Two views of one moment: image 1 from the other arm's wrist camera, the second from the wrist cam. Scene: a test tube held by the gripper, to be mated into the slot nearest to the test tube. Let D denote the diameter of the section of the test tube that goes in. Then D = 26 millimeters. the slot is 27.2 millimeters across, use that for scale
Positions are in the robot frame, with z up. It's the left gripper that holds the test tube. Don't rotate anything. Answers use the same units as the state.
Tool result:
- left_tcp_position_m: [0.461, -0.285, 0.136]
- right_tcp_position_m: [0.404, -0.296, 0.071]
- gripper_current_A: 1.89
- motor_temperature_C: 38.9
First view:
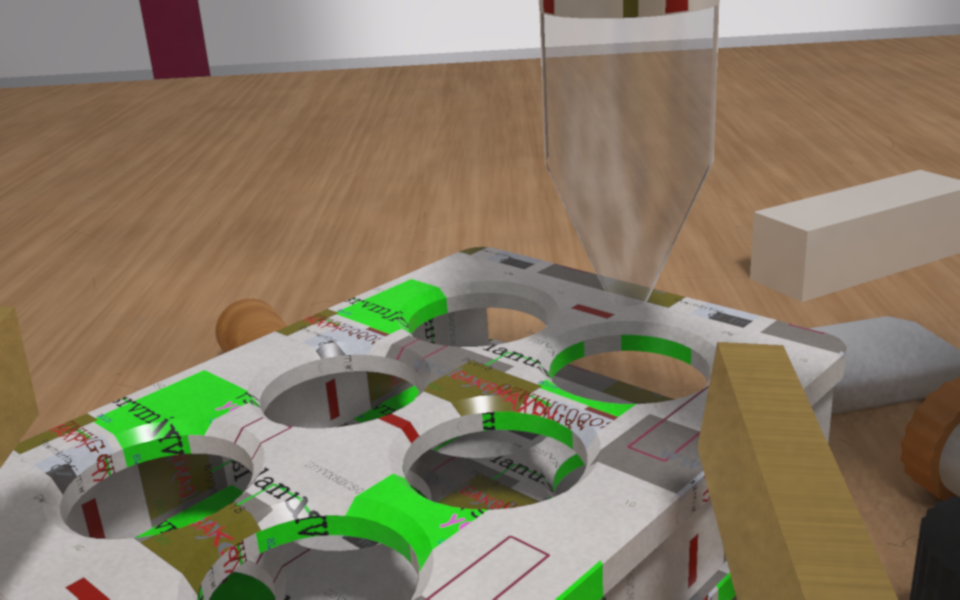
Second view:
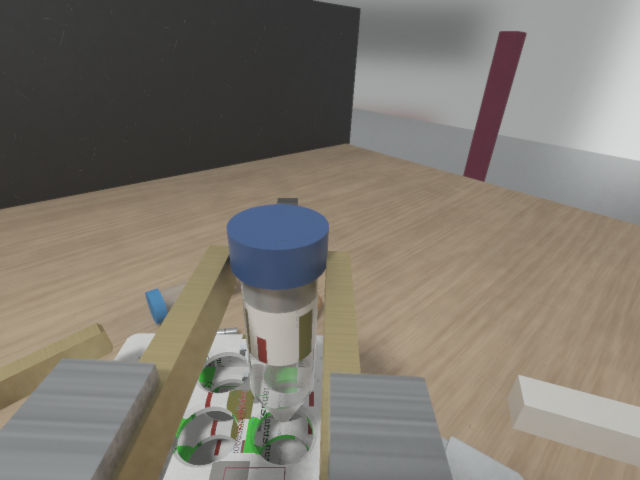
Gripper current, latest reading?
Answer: 1.89 A

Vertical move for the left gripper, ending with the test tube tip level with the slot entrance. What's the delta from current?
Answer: [0.000, 0.000, -0.011]
